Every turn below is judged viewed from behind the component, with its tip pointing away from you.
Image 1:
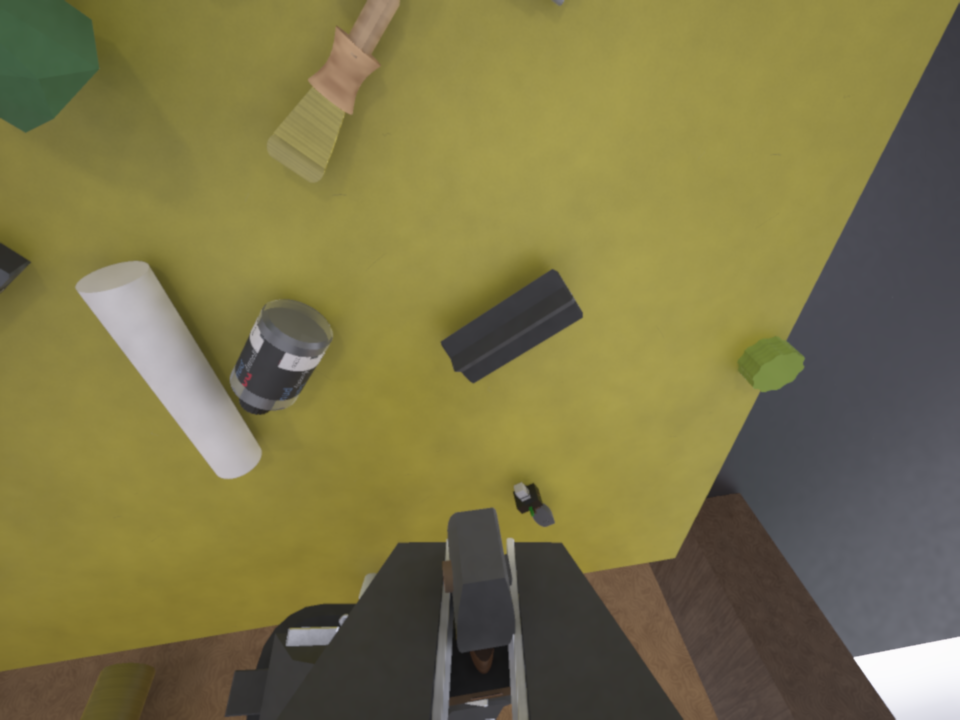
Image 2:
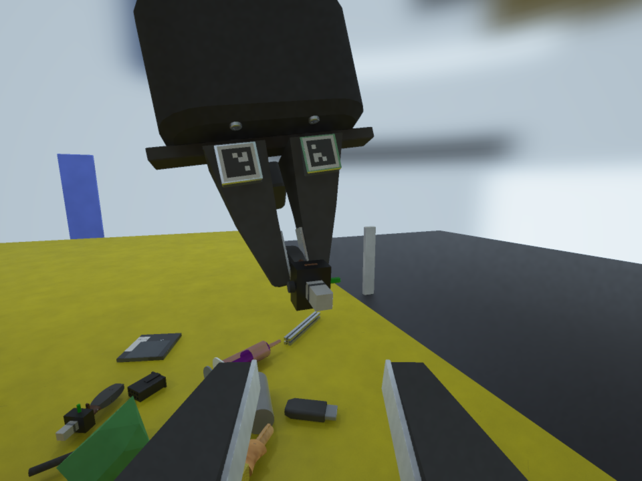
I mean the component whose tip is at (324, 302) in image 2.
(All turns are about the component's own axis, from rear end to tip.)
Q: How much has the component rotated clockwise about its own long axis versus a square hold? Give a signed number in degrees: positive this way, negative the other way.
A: -8

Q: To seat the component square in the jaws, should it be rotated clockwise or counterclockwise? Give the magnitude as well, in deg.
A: 8 degrees clockwise
